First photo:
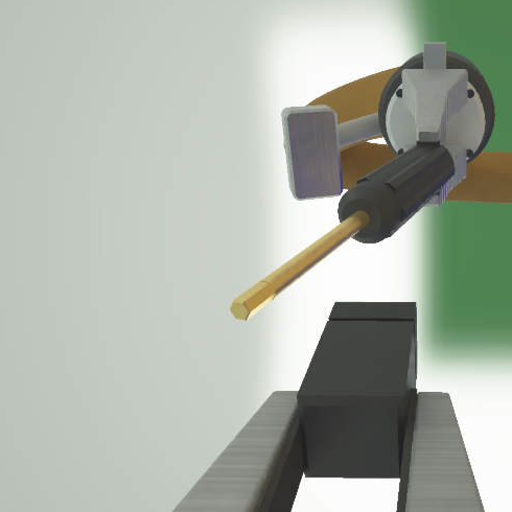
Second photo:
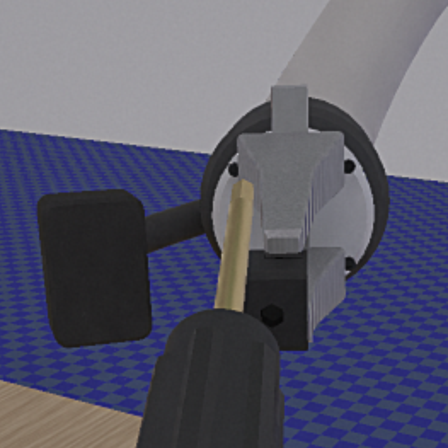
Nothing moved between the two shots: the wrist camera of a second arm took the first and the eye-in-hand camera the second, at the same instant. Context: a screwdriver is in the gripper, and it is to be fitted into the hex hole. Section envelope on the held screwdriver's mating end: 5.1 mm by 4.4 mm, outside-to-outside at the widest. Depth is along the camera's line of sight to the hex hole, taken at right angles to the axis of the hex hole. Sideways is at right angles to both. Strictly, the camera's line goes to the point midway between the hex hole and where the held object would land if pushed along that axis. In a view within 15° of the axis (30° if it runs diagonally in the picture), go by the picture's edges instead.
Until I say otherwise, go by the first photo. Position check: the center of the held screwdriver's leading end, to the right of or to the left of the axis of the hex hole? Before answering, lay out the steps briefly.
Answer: Tip at (239, 311), hex hole at (377, 336)
Gap along the axis ≈ 0.7 mm
Pushed straight in, it lands at (237, 312)
Its miss has a component of 136.1 px left
Scale that way ≈ 4.84 px/mm
Offset = 136.1 / 4.84 = 28.1 mm
Answer: Left
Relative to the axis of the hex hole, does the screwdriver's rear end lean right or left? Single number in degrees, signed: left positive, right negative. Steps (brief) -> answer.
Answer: Tip at (239, 311)
50 mm back along its center line: (342, 233)
If it were straight, that would be at (297, 230)
The difference has a component of 42.6 px right
At about 3.57 px/mm, that's 42.6 / 3.57 = 11.9 mm
Its rear end leans asin(11.9 / 50) = 14° that way, so its tip points left
Answer: -14
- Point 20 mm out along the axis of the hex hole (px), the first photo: (386, 294)
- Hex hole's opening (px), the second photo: (272, 315)
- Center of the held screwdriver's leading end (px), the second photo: (243, 189)
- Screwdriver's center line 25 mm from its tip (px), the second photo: (236, 241)
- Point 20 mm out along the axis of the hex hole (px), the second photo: (268, 341)
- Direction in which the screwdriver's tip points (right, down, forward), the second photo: [0.03, -0.58, 0.82]
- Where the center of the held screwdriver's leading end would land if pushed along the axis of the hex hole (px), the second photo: (243, 189)
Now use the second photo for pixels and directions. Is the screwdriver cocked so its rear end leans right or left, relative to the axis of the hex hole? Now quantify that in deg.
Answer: 1° right
